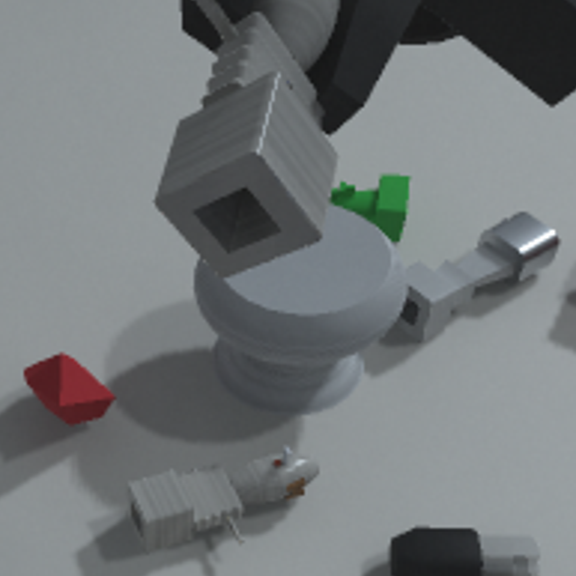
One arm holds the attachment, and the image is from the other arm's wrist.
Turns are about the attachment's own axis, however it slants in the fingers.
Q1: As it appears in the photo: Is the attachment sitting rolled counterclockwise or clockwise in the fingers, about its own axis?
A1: clockwise
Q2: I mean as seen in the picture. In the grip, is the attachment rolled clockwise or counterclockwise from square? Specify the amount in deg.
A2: clockwise, 18 deg
